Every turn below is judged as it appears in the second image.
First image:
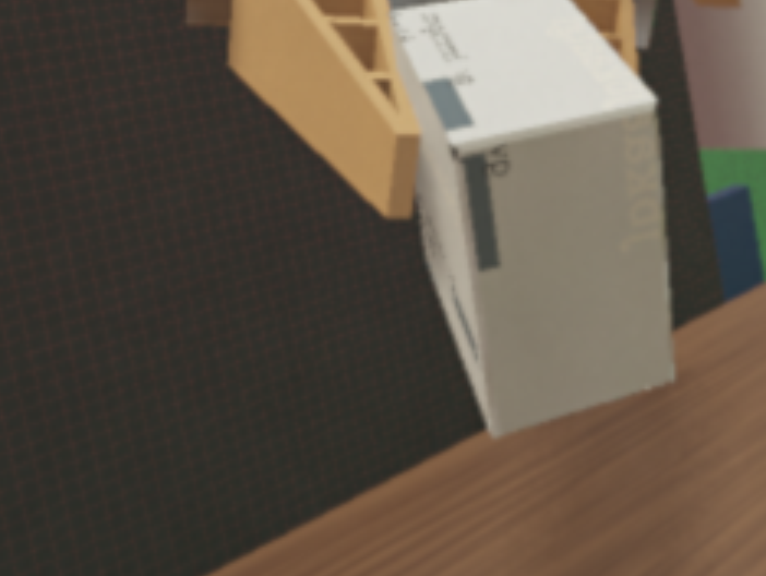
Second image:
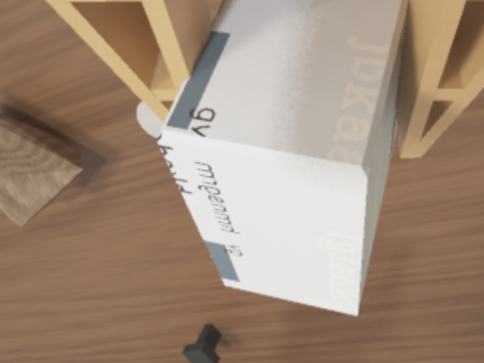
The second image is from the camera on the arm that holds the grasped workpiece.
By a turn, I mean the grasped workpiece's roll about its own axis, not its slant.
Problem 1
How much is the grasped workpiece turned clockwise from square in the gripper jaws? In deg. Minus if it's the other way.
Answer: +13.8
